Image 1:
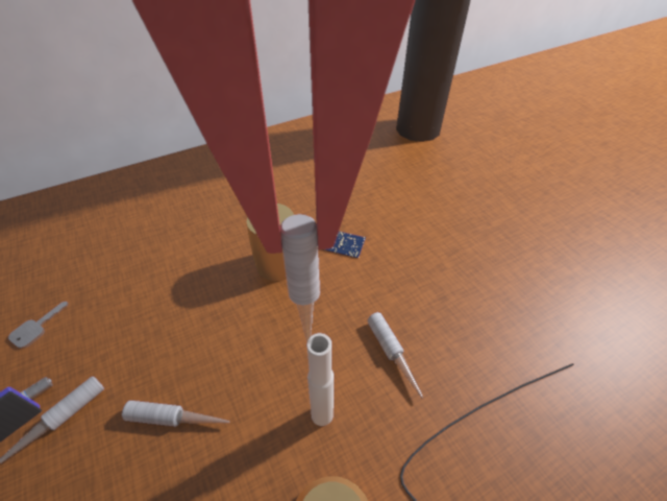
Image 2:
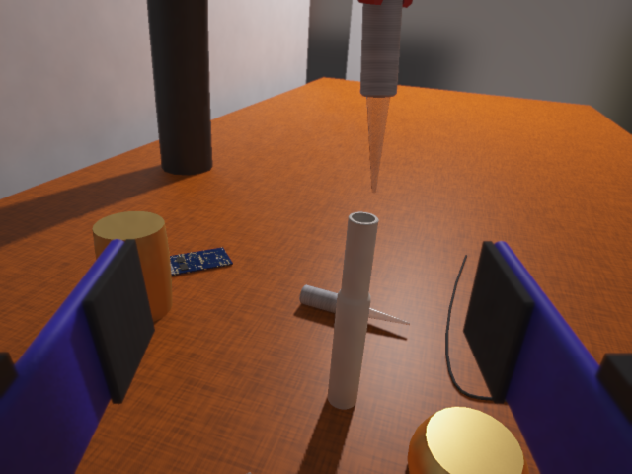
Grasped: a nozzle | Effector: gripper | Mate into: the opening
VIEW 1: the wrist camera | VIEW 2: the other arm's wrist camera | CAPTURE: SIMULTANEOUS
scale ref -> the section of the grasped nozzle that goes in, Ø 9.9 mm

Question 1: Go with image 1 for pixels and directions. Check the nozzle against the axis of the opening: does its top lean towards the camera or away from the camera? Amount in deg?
away, 5 deg
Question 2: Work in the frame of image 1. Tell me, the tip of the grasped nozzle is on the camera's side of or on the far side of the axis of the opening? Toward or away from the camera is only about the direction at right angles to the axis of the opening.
camera's side
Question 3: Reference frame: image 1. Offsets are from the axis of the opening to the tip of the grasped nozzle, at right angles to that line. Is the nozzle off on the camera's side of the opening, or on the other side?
the camera's side
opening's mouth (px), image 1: (319, 344)
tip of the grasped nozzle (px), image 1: (308, 342)
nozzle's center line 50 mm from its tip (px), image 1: (303, 283)
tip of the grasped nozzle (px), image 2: (373, 192)
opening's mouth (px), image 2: (363, 217)
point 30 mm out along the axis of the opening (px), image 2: (370, 159)
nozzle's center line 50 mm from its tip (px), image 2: (379, 76)
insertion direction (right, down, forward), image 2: [-0.06, 0.89, 0.45]
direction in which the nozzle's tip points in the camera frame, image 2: [0.01, 0.92, 0.40]
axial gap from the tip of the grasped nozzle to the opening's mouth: 17.5 mm
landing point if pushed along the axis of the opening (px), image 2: (369, 226)
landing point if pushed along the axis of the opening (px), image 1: (309, 356)
